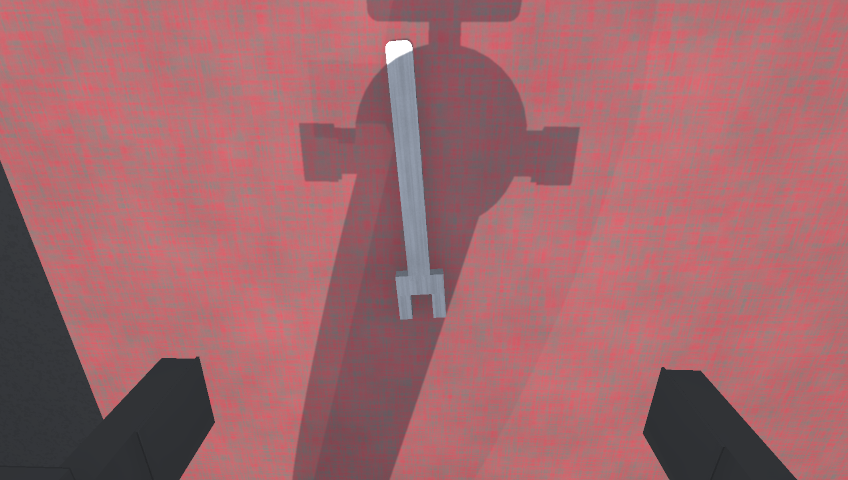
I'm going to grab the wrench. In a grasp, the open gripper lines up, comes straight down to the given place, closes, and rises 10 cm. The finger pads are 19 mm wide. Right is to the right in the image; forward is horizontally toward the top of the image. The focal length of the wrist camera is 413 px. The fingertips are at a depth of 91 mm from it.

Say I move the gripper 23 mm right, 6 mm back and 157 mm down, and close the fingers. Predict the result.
It's held firmly, and lifts cleanly.

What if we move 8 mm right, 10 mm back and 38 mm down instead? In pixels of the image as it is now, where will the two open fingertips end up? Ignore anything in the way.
(300, 330) and (613, 337)

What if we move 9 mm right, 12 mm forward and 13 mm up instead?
(204, 392) and (750, 405)

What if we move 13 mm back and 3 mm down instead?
(223, 423) and (634, 434)

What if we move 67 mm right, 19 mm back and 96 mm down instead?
(470, 272) and (689, 276)

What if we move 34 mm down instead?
(265, 308) and (595, 315)

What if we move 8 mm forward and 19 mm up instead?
(144, 433) and (714, 448)

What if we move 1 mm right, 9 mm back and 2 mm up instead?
(213, 429) and (649, 440)
